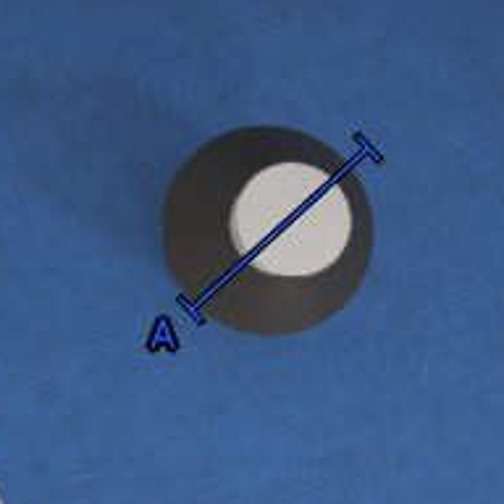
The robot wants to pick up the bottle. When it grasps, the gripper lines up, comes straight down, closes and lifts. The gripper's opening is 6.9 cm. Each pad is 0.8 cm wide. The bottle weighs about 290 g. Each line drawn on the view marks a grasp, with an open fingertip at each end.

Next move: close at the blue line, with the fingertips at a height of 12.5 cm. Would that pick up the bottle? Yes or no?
Yes
